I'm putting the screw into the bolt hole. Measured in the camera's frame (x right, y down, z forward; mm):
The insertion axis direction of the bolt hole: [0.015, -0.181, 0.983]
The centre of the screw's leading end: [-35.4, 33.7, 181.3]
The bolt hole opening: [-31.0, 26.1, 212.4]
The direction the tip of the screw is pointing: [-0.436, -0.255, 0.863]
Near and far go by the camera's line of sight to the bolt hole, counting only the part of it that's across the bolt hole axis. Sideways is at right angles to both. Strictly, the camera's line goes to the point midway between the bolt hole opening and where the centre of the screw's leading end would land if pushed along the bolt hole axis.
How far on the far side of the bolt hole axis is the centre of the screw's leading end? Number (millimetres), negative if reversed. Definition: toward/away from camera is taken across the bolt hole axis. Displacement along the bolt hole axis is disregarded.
+3.6

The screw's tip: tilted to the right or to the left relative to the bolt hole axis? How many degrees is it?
26.0 degrees left

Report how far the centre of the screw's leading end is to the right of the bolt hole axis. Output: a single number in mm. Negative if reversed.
-2.6
